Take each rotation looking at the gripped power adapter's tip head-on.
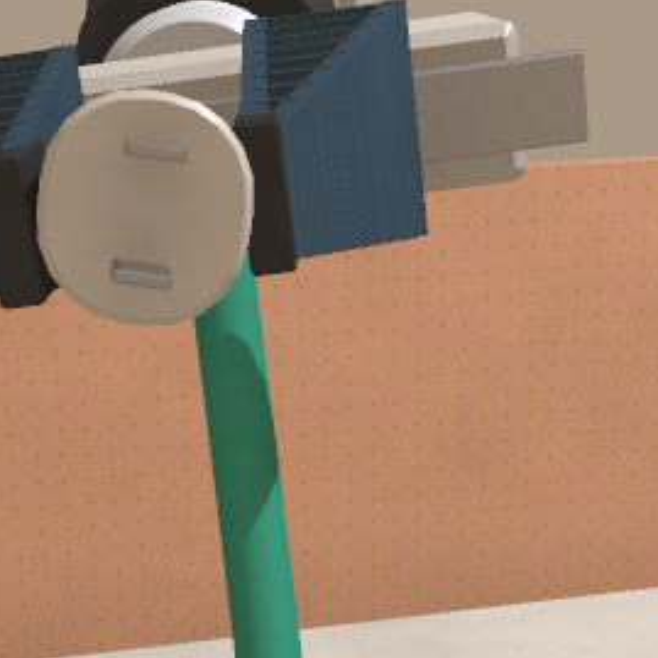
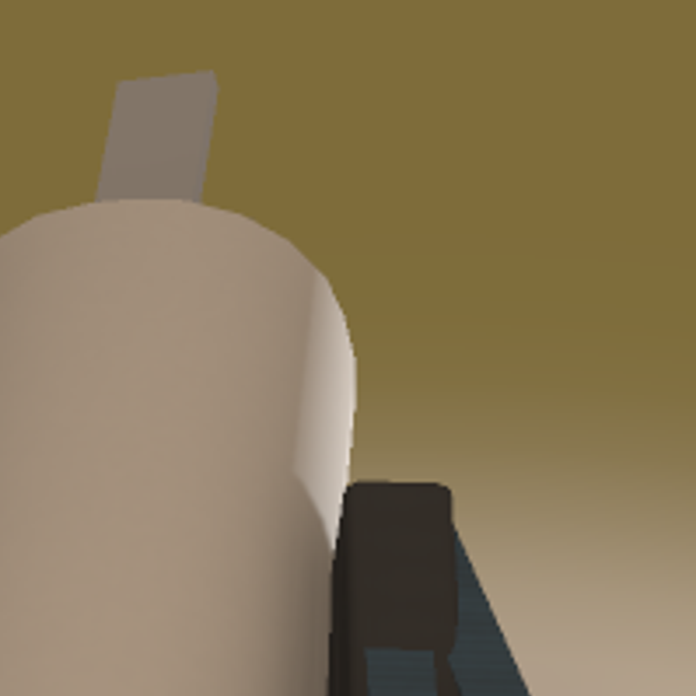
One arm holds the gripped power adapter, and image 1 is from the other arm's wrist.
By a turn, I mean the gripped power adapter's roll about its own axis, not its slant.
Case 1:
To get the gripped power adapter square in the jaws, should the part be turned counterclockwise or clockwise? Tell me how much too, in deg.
Counterclockwise, 15.3°
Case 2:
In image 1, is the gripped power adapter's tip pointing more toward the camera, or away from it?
Toward
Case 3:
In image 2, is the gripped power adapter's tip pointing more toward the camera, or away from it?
Away
